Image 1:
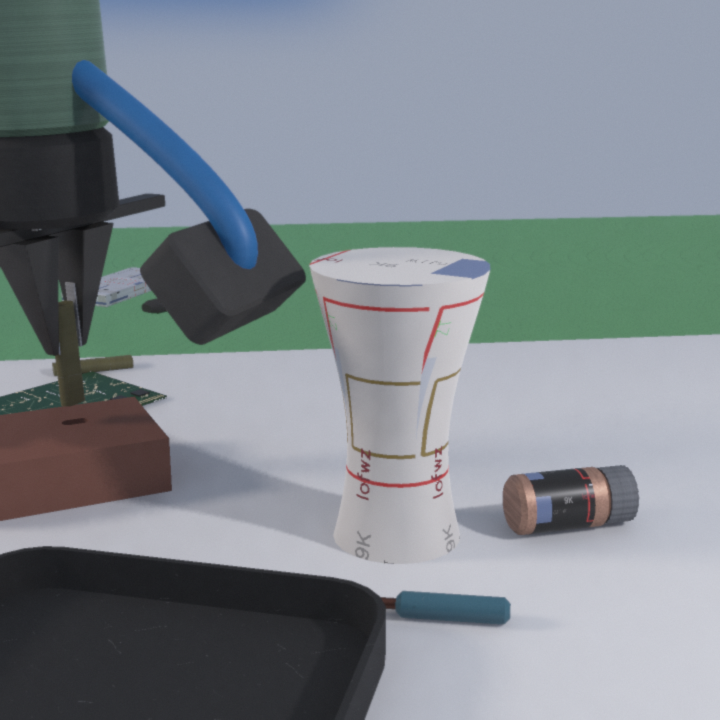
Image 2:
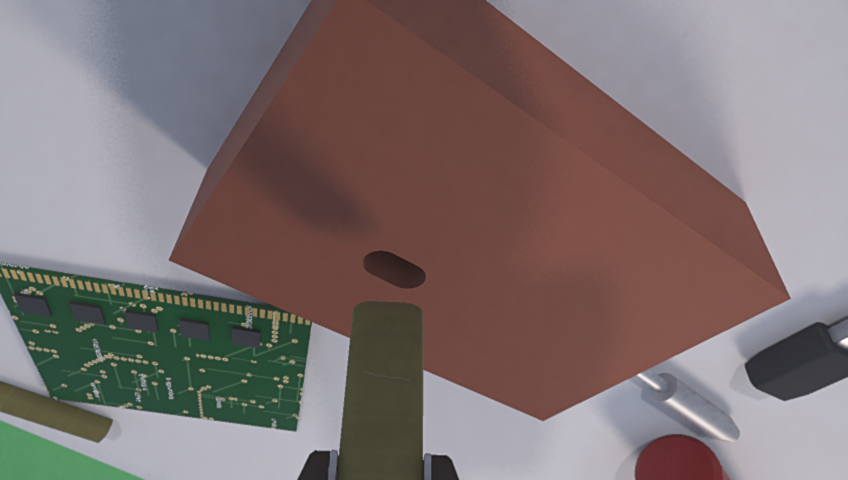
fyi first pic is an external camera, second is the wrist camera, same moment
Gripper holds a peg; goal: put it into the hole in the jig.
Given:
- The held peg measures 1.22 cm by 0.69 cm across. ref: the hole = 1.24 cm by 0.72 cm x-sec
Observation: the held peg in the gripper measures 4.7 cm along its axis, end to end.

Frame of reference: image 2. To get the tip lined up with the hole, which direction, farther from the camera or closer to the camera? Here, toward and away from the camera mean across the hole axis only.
Closer
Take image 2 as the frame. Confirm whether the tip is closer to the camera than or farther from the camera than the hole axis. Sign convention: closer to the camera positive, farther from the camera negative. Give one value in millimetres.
-0.8
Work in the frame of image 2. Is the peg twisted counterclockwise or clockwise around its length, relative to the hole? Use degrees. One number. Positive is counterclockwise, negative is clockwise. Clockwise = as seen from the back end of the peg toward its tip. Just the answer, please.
32
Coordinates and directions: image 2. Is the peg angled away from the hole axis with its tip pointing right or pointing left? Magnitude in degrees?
2° left
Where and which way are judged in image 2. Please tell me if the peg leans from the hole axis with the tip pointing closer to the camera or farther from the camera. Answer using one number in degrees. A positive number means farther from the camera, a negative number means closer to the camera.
-1
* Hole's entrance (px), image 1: (75, 421)
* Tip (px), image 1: (73, 402)
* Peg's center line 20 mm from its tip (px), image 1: (68, 361)
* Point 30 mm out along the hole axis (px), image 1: (70, 359)
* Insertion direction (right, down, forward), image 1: [0.00, 0.96, 0.29]
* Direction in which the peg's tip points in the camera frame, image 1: [0.04, 0.95, 0.31]
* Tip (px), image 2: (388, 313)
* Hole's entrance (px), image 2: (394, 270)
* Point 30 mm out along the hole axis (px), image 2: (380, 425)
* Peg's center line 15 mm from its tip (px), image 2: (384, 393)
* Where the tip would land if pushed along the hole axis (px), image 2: (391, 273)
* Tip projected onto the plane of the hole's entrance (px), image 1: (74, 420)
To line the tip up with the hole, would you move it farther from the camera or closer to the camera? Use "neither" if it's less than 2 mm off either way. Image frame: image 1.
neither
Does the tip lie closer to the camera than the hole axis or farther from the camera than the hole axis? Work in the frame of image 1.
Farther
